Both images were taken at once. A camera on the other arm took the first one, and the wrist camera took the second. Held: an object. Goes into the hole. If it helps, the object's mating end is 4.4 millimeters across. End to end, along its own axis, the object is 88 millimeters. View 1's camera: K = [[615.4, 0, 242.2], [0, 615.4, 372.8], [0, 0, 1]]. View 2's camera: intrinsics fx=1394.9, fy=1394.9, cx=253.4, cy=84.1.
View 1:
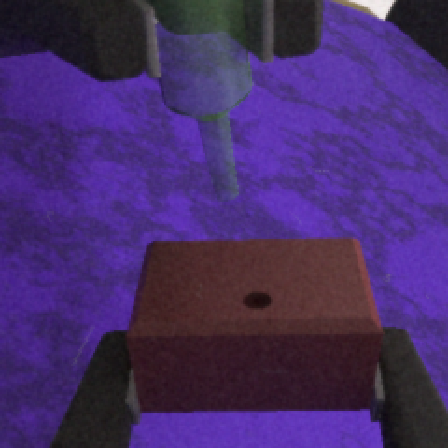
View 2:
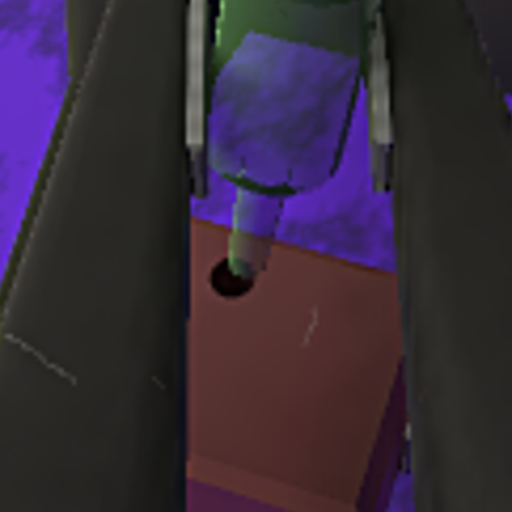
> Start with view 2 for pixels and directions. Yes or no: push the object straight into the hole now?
No. Swing the object's back end 10° left and 7° toward the camera, pivoting on its tip. Shift the object 1.5 mm left and 7.3 mm away from the camera. Then push it straight in.
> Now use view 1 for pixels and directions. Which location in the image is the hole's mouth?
(257, 300)
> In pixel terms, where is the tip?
(227, 194)
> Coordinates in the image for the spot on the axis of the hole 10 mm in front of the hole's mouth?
(256, 245)
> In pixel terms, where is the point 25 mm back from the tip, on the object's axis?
(193, 19)
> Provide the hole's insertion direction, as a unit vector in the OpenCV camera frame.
[0.02, 0.74, 0.68]
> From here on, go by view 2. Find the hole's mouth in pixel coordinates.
(232, 277)
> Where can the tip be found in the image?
(247, 262)
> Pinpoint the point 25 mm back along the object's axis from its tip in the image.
(287, 66)
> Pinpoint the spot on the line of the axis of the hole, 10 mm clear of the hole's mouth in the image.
(227, 226)
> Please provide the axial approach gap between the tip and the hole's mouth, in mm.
15.3 mm
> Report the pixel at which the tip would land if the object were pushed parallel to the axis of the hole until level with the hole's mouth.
(253, 340)
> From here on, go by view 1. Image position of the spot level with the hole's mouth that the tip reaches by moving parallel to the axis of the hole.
(230, 279)
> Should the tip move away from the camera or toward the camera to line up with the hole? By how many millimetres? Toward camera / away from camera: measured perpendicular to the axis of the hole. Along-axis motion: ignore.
toward, 6.1 mm
